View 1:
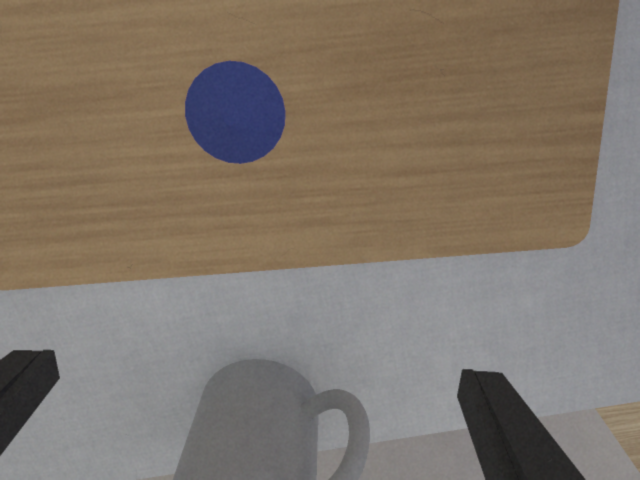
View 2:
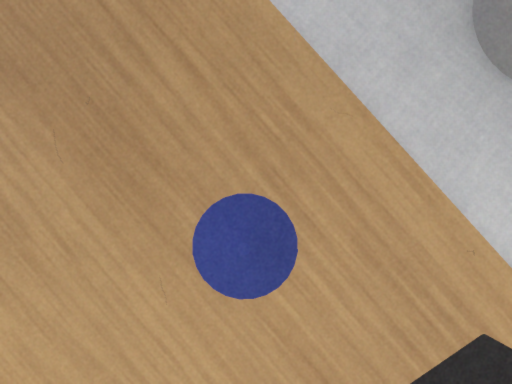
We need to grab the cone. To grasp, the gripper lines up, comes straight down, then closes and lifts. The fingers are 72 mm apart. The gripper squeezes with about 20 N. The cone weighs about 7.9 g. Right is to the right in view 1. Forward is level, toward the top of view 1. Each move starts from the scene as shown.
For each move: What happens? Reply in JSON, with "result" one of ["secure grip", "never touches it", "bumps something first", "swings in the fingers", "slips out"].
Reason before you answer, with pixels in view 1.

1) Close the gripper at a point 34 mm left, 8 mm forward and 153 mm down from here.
Open fingertips: (150, 139) and (307, 147)
Their height above the table: 8 mm
Way in: clear.
The fingers overlap it by 1 mm from their tips.
They meet a corner or a slope.
That's too steep for friction to hold.
Answer: {"result": "slips out"}

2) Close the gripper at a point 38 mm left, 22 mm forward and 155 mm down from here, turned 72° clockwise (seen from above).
Open fingertips: (188, 28) and (244, 185)
Their height above the table: 6 mm
Way in: clear.
The fingers overlap it by 7 mm from their tips.
They meet a corner or a slope.
That's too steep for friction to hold.
Answer: {"result": "slips out"}
